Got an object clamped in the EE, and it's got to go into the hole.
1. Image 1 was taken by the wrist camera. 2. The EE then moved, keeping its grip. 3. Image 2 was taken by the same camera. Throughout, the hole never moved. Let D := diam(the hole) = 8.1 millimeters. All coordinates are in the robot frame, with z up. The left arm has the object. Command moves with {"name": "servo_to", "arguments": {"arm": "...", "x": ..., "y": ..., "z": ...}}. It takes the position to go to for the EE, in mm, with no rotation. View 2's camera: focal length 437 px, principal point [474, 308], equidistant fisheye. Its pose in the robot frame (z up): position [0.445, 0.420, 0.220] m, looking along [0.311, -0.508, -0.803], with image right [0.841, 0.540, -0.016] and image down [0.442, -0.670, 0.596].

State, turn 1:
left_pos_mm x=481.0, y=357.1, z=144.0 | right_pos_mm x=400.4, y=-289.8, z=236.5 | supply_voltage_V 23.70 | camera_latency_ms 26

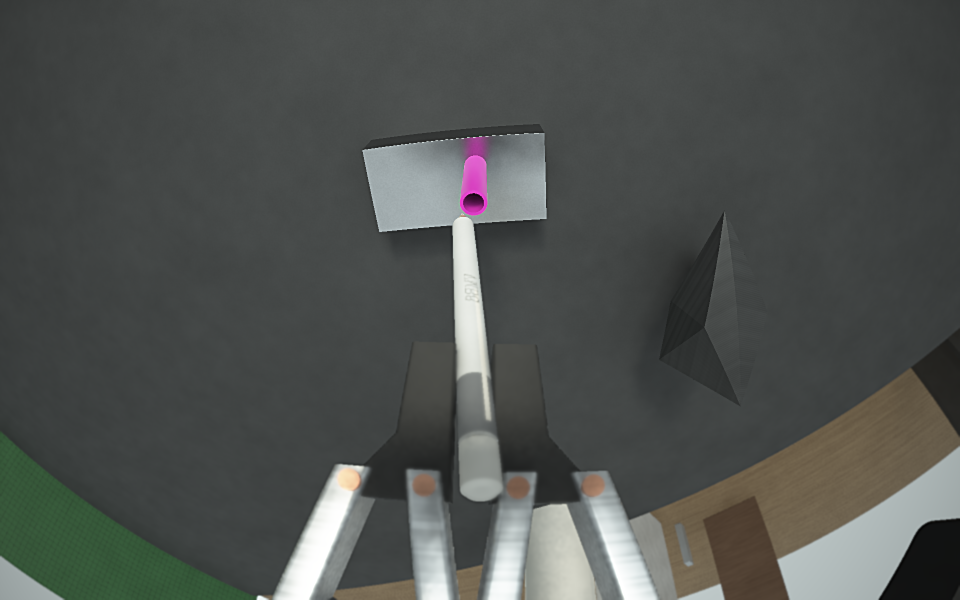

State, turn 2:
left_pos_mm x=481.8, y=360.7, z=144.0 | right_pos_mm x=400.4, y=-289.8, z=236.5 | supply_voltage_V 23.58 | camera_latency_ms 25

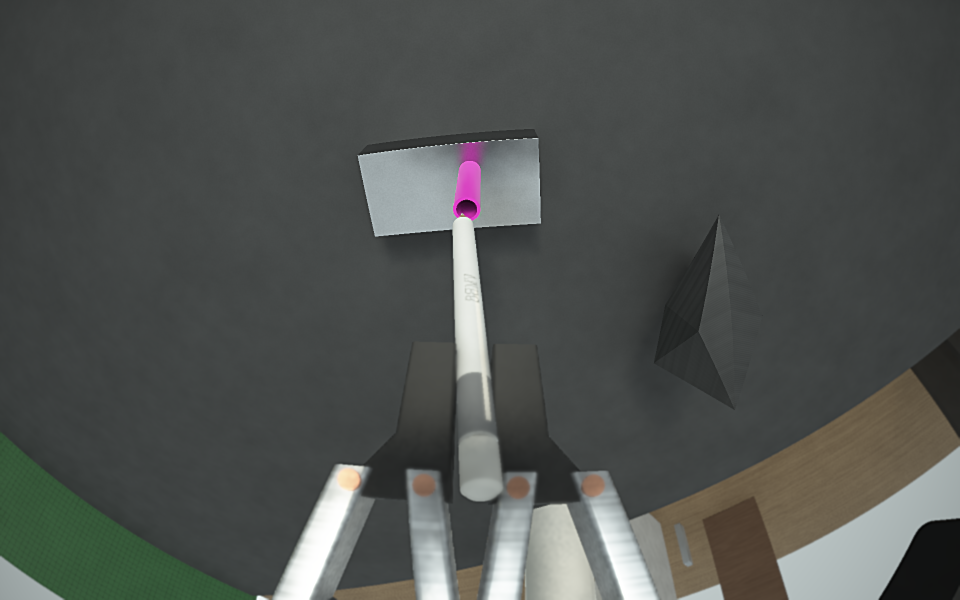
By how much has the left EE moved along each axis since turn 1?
x=0.8, y=3.6, z=0.0
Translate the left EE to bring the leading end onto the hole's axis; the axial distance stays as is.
{"name": "servo_to", "arguments": {"arm": "left", "x": 482.1, "y": 363.4, "z": 144.0}}
